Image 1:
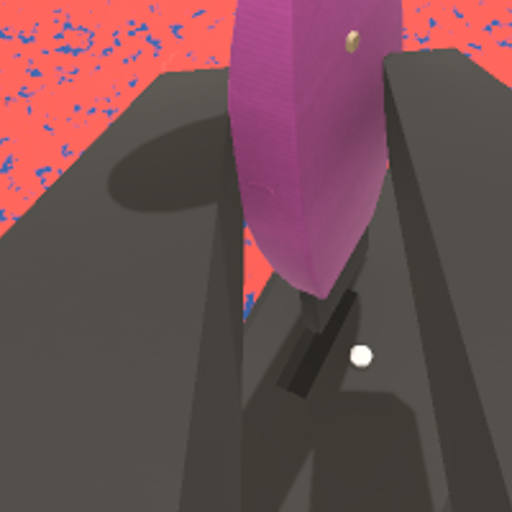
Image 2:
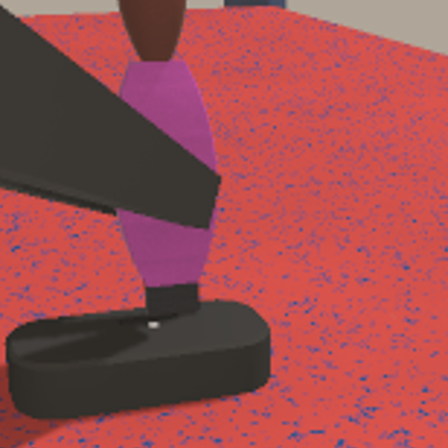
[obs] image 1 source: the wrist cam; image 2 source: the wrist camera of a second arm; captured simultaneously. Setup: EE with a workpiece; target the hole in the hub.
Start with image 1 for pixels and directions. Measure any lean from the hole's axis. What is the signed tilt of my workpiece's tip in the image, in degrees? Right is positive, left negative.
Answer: 7.3°
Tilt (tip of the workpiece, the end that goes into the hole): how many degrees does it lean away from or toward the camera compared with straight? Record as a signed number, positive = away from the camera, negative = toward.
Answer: -1.8°
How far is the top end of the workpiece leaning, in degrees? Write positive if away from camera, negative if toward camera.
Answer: +1.8°
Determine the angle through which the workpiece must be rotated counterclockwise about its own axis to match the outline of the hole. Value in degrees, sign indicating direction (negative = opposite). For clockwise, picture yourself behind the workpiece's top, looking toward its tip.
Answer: 2.2
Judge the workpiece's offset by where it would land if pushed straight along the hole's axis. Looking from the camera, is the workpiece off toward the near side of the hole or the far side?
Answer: Far side
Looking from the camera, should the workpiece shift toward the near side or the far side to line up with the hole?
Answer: Near side
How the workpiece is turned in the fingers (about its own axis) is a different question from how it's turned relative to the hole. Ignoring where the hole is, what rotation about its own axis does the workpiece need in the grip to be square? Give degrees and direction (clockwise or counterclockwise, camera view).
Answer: 30.8° counterclockwise
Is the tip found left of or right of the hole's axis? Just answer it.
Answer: Right
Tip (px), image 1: (337, 288)
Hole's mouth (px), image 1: (318, 337)
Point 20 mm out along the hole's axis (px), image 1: (334, 209)
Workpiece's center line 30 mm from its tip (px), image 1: (319, 68)
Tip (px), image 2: (173, 312)
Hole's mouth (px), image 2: (148, 318)
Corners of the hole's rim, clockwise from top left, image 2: (116, 319), (175, 312), (179, 317), (120, 324)
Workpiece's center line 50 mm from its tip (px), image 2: (155, 50)
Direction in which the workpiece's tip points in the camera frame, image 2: [0.04, 0.96, 0.28]
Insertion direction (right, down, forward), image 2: [-0.01, 0.92, 0.39]
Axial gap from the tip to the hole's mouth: 0.0 cm
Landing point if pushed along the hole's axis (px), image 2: (173, 314)
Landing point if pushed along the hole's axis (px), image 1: (336, 290)
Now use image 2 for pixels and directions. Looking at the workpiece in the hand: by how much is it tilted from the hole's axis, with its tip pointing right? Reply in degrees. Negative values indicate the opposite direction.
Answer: 2.2
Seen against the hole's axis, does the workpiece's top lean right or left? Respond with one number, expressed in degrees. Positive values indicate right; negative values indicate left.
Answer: -2.2
